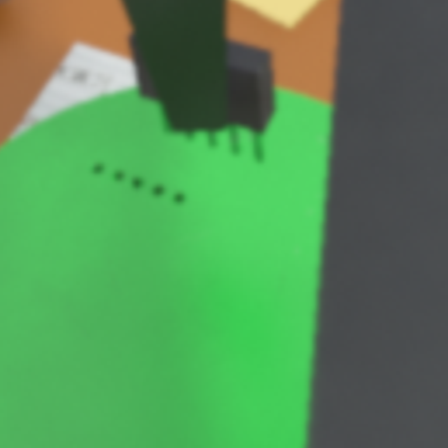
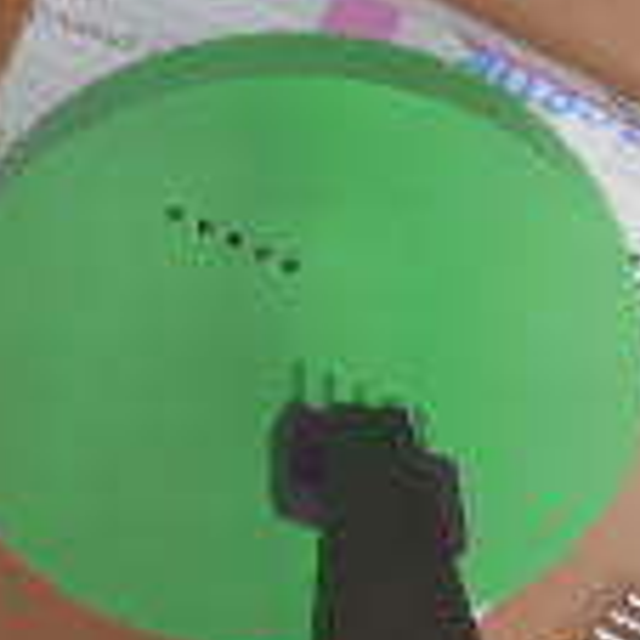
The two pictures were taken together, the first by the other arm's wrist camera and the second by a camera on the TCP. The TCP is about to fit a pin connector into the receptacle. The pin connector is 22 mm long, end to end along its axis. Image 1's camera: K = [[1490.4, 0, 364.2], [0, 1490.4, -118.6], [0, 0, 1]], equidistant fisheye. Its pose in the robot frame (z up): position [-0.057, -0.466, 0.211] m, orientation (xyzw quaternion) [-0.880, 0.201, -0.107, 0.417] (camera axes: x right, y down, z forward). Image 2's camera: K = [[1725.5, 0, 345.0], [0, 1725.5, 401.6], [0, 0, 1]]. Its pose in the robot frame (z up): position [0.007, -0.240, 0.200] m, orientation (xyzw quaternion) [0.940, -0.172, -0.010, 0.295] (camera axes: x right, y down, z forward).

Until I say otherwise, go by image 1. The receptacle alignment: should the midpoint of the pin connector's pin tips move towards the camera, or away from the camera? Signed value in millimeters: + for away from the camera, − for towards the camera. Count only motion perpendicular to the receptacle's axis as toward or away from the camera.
+8.5
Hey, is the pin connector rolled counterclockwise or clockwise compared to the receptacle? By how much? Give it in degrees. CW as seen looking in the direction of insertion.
Counterclockwise, 2 deg
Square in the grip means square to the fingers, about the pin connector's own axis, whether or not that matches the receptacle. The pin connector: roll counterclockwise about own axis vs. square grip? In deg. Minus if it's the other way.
-25
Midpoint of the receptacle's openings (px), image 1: (137, 182)
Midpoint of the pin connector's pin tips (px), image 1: (213, 144)
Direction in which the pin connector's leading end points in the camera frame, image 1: [0.01, 0.73, 0.69]
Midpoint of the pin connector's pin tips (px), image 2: (359, 388)
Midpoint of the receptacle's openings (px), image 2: (234, 240)
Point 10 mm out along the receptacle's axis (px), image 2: (233, 293)
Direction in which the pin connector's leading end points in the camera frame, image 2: [-0.04, -0.62, 0.79]
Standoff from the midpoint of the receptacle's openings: 17.4 mm
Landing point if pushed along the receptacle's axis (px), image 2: (351, 292)
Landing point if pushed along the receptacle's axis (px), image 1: (223, 213)
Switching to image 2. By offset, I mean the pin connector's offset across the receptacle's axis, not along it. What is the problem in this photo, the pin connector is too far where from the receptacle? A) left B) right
B
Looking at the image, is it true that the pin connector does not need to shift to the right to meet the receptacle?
Yes
